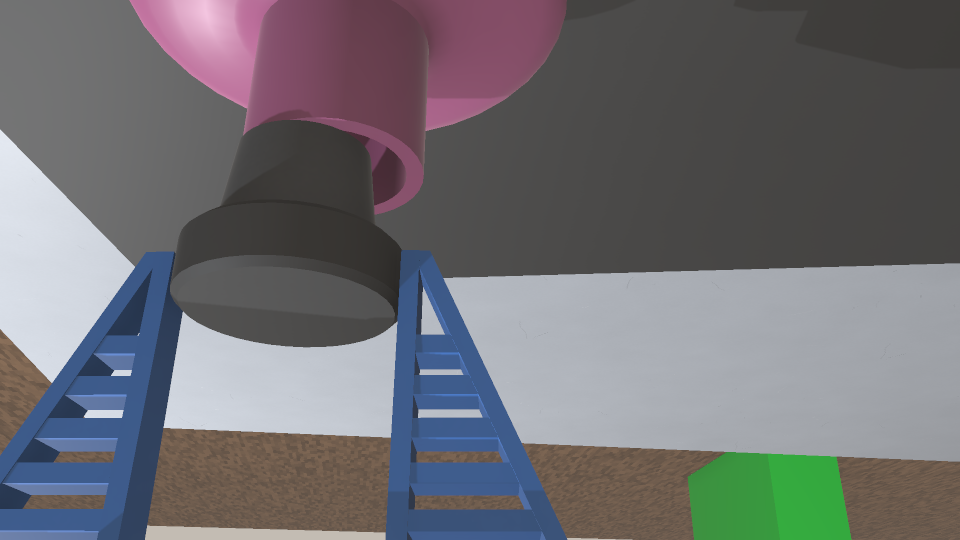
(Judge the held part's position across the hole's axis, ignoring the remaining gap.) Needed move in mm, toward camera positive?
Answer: -3.5 mm
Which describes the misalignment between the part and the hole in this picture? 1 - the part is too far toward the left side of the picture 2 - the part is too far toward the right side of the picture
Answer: 1
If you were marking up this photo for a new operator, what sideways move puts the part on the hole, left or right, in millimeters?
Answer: Right, 4.0 mm
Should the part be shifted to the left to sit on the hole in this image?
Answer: No
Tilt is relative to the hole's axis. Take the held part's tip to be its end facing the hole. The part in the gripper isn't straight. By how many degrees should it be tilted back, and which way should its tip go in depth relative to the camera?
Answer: 2°, tip away from the camera
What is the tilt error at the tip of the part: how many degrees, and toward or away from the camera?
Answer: 2° toward the camera
